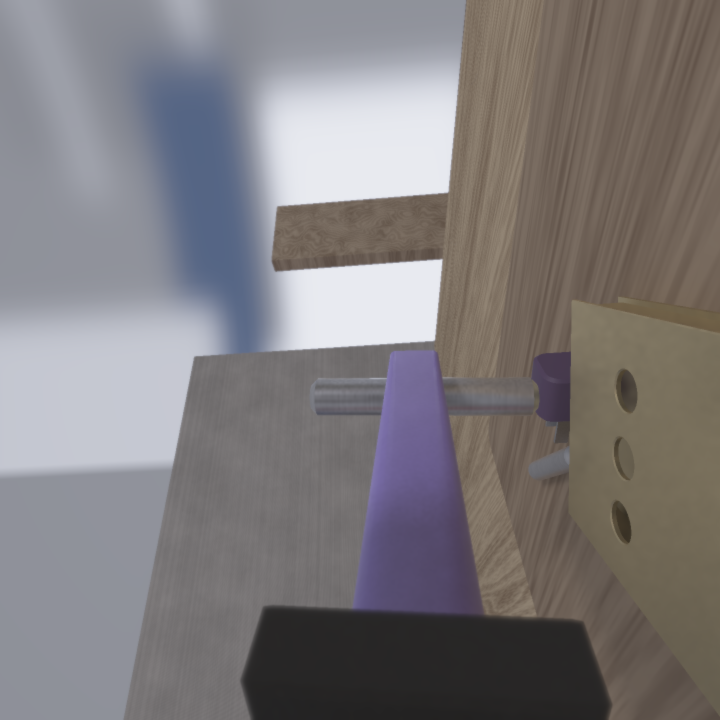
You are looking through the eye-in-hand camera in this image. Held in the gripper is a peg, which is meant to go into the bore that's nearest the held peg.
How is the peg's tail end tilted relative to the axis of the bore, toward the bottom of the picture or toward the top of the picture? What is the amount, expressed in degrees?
Up, 3.3°
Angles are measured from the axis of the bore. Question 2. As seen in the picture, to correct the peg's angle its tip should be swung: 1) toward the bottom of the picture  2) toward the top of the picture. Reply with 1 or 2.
2
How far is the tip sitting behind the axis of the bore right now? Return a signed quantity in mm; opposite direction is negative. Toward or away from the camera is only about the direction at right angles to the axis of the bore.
-7
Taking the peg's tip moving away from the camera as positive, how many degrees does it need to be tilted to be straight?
3.2°
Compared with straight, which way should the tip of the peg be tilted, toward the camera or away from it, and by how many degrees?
Away from the camera, 3.2°
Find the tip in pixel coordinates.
(536, 396)
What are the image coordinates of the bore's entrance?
(625, 391)
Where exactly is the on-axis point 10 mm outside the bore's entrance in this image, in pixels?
(593, 393)
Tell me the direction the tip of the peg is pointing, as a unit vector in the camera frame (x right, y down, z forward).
[0.99, -0.01, -0.11]
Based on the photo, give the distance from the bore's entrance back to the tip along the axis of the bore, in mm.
30 mm
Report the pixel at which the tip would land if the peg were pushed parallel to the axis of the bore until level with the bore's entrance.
(636, 390)
